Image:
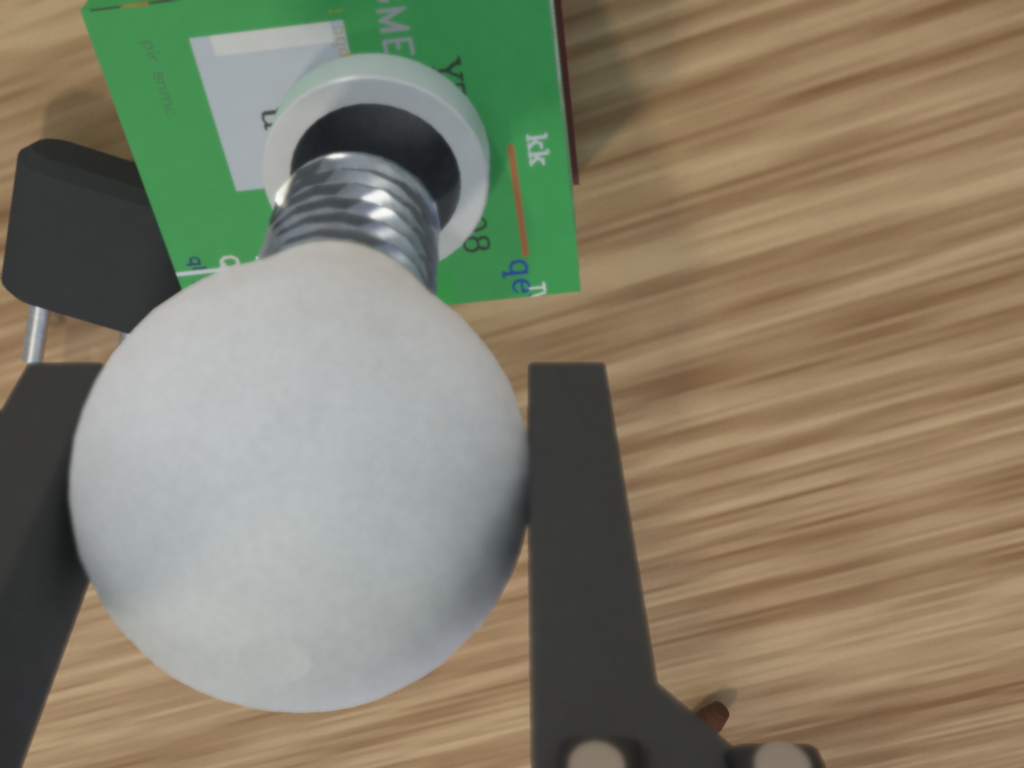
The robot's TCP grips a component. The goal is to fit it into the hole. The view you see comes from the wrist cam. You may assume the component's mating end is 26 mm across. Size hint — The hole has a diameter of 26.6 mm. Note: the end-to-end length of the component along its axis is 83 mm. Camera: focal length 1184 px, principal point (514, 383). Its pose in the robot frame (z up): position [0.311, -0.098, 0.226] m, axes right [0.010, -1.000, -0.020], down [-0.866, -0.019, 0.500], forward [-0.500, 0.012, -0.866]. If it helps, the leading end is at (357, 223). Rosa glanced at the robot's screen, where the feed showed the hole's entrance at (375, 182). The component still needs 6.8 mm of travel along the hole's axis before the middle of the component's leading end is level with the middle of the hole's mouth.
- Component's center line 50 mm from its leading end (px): (316, 440)
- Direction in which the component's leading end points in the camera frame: [0.00, -0.63, 0.78]
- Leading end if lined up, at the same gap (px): (371, 204)
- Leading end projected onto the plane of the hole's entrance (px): (362, 200)
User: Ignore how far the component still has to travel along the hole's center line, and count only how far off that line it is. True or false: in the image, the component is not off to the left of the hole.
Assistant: False
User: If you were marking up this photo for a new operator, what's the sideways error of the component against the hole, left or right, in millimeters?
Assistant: Left, 1.6 mm
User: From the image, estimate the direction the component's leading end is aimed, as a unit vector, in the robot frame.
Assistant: [0.15, 0.03, -0.99]
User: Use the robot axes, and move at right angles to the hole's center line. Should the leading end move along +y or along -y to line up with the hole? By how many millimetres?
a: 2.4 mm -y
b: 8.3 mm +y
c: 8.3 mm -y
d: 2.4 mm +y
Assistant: a
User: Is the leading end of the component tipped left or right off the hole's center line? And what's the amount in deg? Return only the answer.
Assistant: 0 degrees
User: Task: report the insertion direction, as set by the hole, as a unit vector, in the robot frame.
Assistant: [0.16, 0.02, -0.99]
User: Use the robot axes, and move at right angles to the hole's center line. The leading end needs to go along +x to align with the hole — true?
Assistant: Yes
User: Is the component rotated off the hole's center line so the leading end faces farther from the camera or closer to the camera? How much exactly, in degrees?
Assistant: Farther, 1 degree
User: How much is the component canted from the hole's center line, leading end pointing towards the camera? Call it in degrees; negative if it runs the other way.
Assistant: -1
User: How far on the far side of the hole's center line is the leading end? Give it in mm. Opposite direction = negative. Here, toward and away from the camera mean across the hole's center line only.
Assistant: 3.7
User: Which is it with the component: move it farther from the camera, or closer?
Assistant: Move it closer to the camera, 3.7 mm.
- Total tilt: 1 degree
